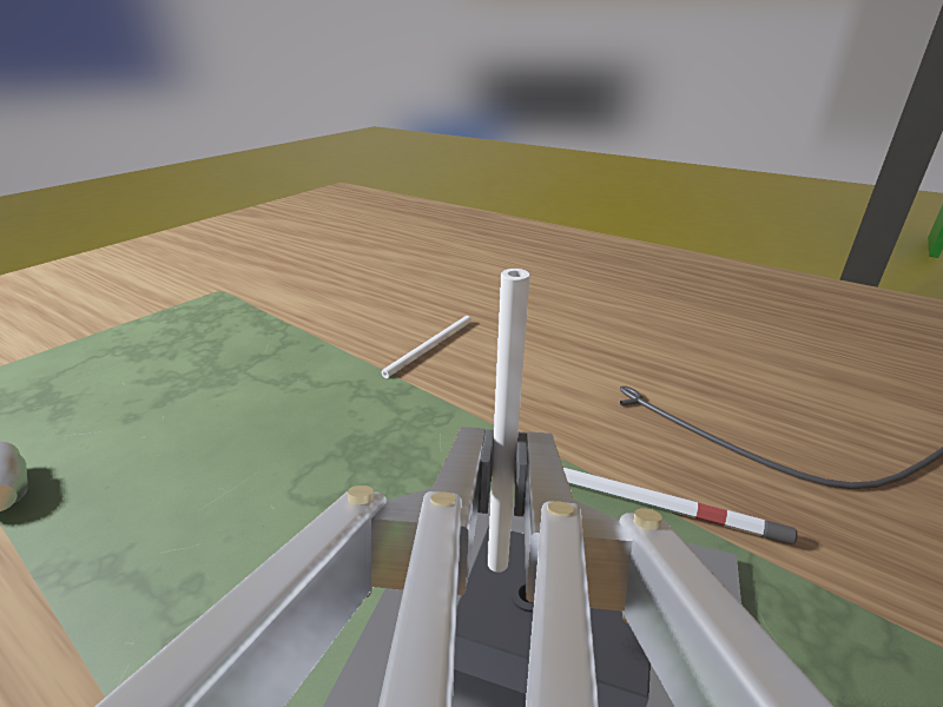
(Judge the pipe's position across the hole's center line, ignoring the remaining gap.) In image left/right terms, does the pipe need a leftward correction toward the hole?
No
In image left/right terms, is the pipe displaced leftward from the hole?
Yes
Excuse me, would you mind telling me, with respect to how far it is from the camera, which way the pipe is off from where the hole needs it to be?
Too near the camera
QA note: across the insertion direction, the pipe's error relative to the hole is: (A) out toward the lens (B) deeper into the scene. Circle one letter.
A
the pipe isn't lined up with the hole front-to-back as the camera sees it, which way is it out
forward, toward the camera
